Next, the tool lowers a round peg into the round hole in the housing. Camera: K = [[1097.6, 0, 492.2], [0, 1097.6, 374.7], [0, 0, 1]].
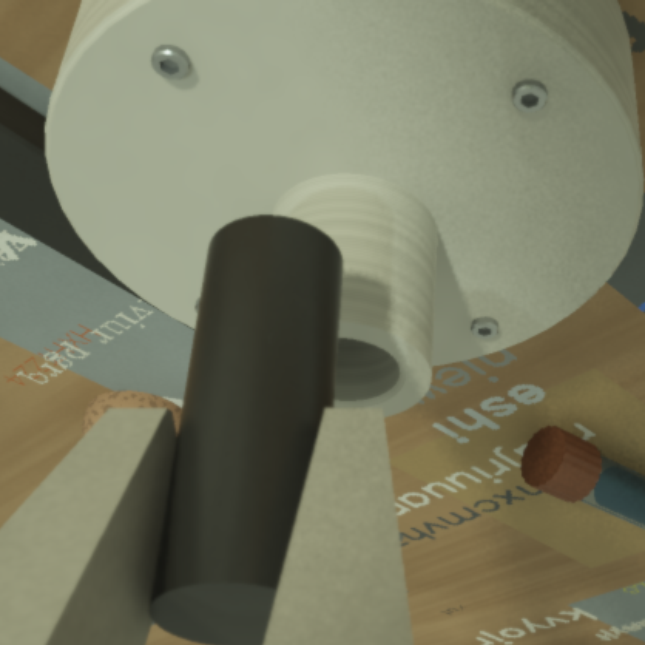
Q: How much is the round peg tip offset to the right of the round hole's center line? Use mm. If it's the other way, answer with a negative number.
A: -8.7

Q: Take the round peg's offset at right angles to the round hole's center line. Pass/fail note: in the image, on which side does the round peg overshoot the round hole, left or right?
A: Left

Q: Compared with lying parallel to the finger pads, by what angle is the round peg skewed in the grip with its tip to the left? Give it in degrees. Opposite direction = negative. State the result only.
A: 1

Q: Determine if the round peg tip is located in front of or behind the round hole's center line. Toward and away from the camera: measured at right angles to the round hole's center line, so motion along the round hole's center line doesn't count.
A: in front

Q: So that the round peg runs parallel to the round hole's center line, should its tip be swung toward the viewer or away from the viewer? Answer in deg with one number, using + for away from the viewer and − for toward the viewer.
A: -2

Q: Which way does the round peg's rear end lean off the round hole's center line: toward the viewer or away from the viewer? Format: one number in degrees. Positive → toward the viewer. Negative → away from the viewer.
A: 2

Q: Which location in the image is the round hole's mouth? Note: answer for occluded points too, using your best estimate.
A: [341, 374]

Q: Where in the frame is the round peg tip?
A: [276, 260]

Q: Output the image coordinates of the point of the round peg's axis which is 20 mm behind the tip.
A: [257, 421]

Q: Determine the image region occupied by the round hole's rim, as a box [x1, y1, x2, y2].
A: [282, 340, 399, 405]

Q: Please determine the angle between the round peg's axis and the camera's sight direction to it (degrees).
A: 50

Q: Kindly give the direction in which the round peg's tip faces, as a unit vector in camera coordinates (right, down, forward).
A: [-0.03, -0.82, 0.57]

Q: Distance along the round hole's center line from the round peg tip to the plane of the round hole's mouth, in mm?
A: 2.2 mm

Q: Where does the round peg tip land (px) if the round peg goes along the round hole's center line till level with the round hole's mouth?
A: [278, 244]
